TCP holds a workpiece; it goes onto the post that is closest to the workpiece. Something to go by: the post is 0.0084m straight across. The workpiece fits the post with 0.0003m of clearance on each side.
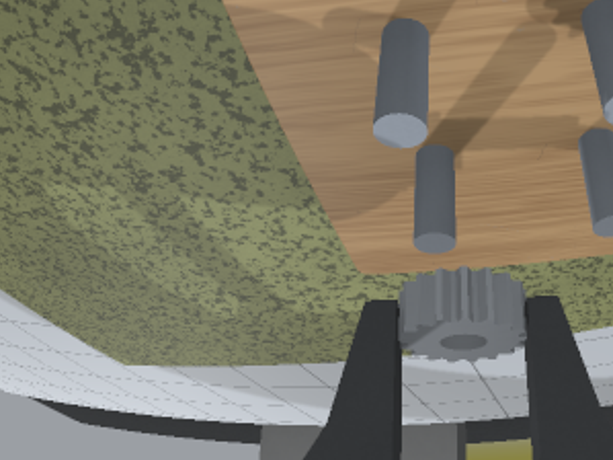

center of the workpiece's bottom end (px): (462, 294)
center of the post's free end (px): (434, 243)
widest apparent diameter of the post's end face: 43 px
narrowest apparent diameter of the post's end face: 21 px
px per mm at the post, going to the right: 5.1
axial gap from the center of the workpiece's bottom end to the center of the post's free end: 9.3 mm
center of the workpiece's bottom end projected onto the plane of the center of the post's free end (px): (461, 252)
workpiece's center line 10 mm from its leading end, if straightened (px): (463, 341)

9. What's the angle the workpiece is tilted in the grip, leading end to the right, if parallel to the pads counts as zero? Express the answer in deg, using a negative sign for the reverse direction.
0

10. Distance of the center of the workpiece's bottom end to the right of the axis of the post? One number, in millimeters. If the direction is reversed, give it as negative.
5.2

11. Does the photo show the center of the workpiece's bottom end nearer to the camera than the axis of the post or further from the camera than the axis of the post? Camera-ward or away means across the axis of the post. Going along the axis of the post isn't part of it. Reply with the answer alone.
further

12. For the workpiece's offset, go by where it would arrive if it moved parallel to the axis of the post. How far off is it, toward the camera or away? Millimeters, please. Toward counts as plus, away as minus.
-4.0 mm
